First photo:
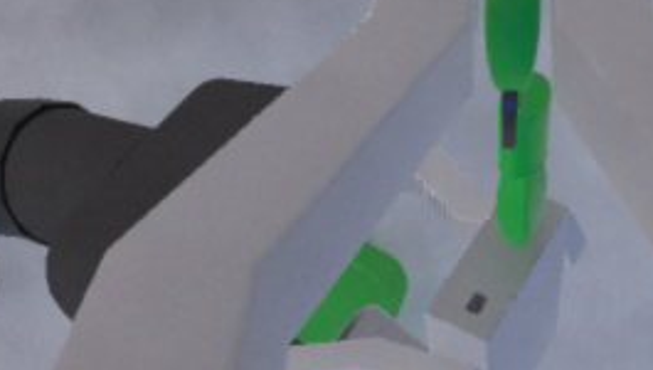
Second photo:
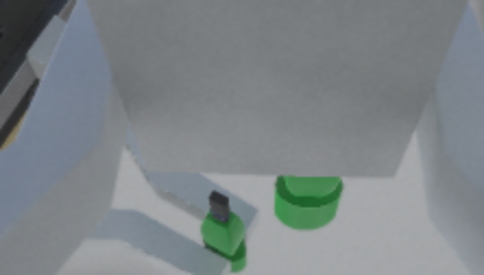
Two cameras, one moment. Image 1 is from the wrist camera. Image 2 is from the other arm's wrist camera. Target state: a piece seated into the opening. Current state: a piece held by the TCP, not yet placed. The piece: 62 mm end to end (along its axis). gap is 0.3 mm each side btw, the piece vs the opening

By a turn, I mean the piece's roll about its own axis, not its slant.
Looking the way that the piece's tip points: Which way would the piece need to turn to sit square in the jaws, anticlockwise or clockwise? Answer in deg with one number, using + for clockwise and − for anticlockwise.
0
